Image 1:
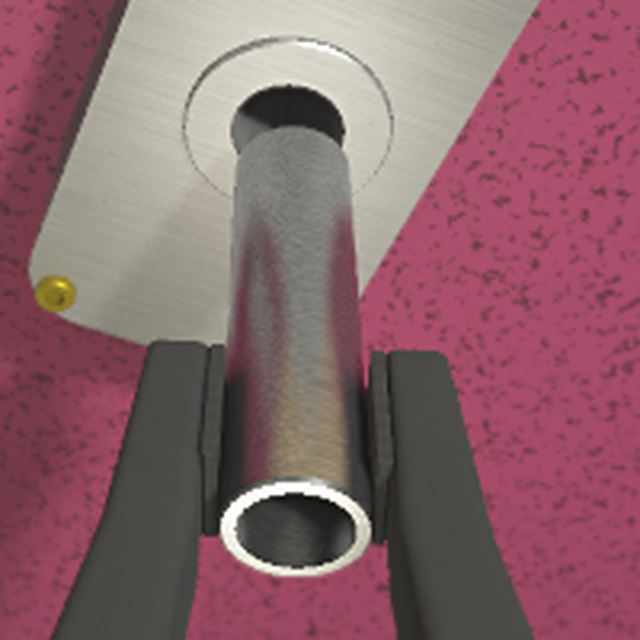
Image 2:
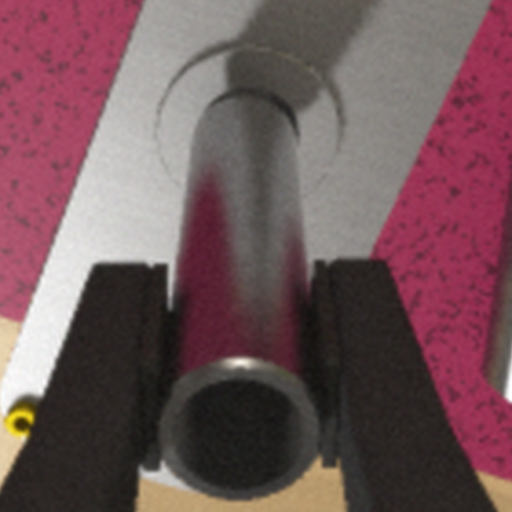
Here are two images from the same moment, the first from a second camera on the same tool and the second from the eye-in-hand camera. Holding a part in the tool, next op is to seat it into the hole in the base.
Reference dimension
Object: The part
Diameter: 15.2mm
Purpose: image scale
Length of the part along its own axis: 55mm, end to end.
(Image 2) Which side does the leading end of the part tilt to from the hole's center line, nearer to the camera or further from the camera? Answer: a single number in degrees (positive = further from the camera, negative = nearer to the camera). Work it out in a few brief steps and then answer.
Leading end at [243, 144]
50 mm back along its center line: [239, 394]
If it were straight, that would be at [244, 405]
The difference has a component of 10.1 px nearer to the camera
At about 8.81 px/mm, that's 10.1 / 8.81 = 1.1 mm
Its tail end leans asin(1.1 / 50) = 1° that way, so its leading end points further from the camera
Answer: 1
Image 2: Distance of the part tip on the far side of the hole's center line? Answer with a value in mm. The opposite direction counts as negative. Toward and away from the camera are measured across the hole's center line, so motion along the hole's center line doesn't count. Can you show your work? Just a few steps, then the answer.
Image 2: leading end at [243, 144], hole at [248, 133]
Image 1: leading end at [292, 173], hole at [287, 132]
Let g be the gap along the axis, d the offset away from image 2's camera, and s the offset to the right in image 2
s ≈ -0.8 mm
In image 2 it looks 1.5 mm out along the axis: 0.47 g + 0.88 d = 1.5
In image 1 it looks 5.4 mm out along the axis: 0.58 g - 0.82 d - 0.01 s = 5.4
Solving: g = 6.7 mm, d = -1.9 mm
Answer: -1.9
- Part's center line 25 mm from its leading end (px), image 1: [293, 308]
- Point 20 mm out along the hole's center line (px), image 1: [286, 226]
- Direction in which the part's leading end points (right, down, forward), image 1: [0.05, -0.57, 0.82]
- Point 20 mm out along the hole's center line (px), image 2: [249, 205]
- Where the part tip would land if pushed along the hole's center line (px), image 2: [243, 123]
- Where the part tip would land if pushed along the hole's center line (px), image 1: [292, 143]
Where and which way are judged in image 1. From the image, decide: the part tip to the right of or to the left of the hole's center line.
Right
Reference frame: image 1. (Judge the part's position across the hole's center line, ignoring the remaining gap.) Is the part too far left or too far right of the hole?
right
